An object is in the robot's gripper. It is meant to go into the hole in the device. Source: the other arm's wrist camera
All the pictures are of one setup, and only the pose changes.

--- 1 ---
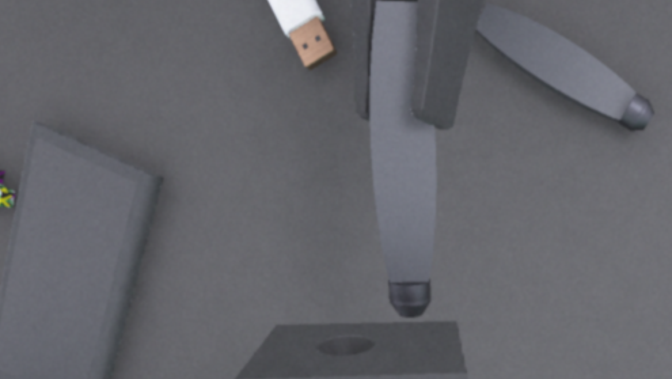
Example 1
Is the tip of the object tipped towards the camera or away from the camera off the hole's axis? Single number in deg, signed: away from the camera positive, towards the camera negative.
0

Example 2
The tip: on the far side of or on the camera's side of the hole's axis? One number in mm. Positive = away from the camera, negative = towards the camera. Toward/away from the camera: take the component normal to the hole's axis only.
20
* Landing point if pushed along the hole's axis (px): (410, 314)
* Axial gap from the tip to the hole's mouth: 0 mm

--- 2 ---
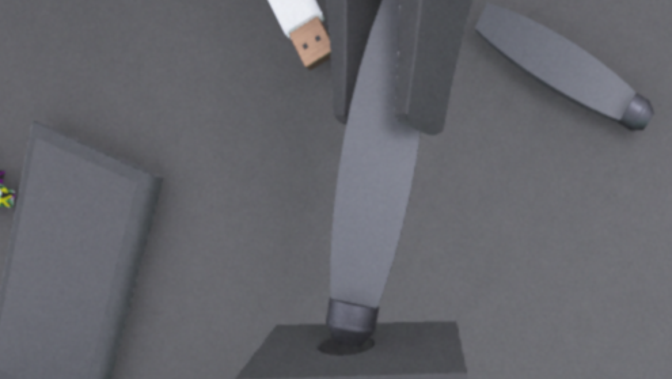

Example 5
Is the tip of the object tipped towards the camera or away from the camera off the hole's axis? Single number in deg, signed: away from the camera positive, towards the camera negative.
-9

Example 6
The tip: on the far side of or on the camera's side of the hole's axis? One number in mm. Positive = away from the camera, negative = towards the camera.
-2
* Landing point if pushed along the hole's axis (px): (348, 347)
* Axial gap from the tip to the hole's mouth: 1 mm

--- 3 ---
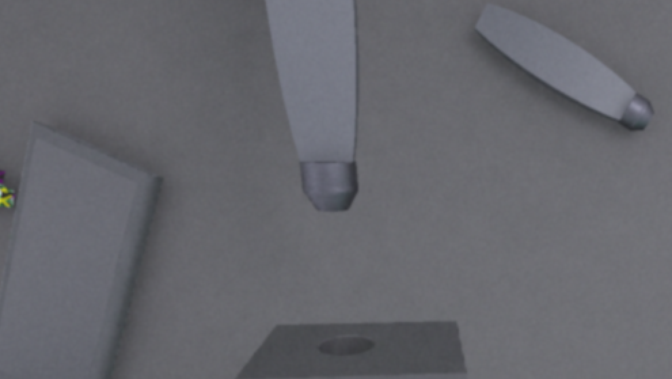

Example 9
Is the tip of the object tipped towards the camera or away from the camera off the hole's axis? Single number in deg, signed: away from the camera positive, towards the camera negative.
0

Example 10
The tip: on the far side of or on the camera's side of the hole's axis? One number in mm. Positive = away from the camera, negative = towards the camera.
0
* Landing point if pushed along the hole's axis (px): (346, 344)
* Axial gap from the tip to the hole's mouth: 29 mm

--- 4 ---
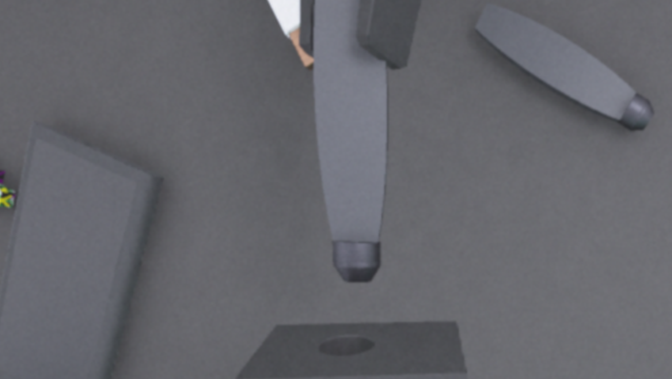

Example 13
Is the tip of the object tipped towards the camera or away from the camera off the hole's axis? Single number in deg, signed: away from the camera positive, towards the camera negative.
-6

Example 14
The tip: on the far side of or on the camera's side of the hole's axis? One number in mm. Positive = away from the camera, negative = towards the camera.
9
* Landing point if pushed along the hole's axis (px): (361, 329)
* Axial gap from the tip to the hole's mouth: 12 mm

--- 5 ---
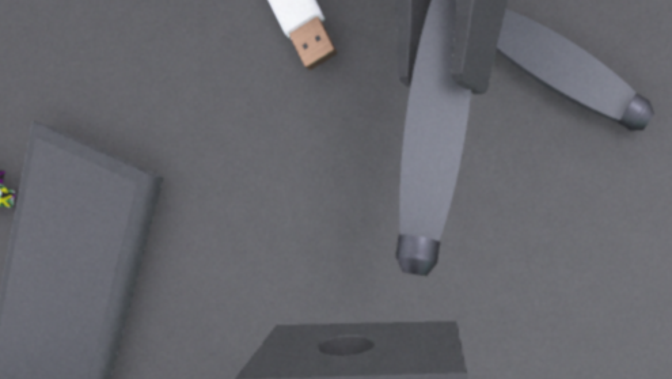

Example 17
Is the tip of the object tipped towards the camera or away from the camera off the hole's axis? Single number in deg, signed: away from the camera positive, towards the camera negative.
-14

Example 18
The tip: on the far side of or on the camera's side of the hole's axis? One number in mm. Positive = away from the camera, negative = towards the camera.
20
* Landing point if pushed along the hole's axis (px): (416, 313)
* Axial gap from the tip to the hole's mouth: 11 mm
